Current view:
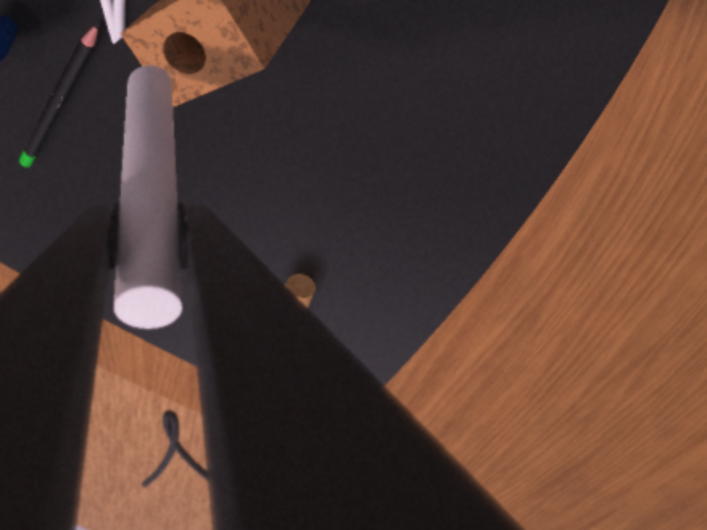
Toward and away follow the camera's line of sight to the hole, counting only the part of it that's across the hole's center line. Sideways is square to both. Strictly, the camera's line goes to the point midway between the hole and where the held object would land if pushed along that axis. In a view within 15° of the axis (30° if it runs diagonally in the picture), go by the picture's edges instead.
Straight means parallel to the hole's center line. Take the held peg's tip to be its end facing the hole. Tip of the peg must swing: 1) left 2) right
2

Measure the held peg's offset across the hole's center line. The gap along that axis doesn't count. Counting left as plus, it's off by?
1.1 mm

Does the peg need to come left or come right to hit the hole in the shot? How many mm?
Right, 1.1 mm

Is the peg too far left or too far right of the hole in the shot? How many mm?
Left, 1.1 mm

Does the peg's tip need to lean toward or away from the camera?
It needs to lean toward the camera.

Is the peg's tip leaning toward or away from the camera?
It's leaning away from the camera.

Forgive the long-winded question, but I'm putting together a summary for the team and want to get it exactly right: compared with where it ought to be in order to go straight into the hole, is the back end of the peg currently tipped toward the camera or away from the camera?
Toward

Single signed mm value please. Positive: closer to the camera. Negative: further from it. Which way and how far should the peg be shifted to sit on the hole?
3.3

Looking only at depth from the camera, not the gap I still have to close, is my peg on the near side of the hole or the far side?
It's on the far side.

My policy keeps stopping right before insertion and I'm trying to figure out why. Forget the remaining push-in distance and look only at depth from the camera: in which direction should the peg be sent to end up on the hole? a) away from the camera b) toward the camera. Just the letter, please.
b
